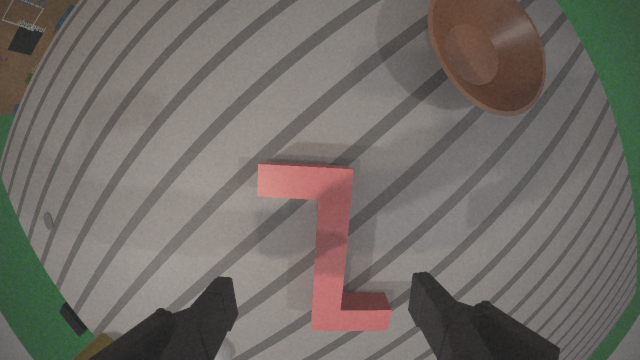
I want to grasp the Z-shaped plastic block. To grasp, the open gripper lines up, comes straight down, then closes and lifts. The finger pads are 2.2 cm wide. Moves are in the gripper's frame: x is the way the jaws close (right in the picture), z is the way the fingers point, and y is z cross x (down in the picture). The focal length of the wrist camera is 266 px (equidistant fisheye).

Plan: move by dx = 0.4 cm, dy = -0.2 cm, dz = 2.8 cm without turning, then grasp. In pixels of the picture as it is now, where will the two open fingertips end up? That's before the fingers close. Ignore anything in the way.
(253, 272) and (403, 268)

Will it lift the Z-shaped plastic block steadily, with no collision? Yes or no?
No

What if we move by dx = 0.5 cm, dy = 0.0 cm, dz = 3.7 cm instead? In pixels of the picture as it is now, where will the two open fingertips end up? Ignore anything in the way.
(258, 268) and (400, 264)
